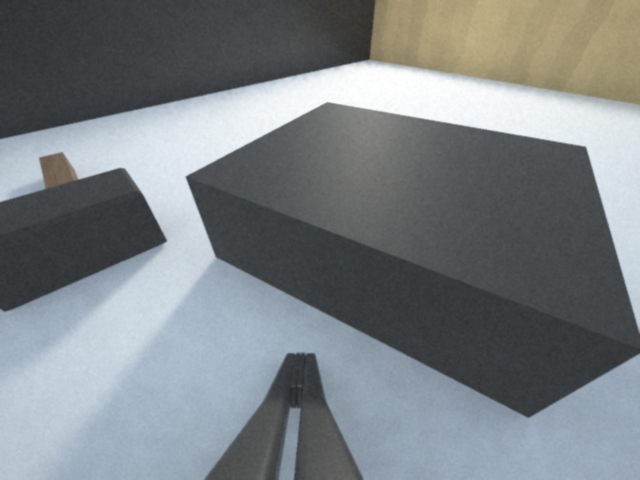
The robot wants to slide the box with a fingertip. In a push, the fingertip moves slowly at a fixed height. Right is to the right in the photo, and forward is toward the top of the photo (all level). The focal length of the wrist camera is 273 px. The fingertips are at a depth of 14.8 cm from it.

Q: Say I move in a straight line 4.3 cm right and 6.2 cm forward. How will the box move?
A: It slides along with almost no turn.

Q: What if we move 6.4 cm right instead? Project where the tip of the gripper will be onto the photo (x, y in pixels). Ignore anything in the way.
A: [419, 360]

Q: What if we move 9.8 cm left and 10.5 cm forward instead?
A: [189, 234]
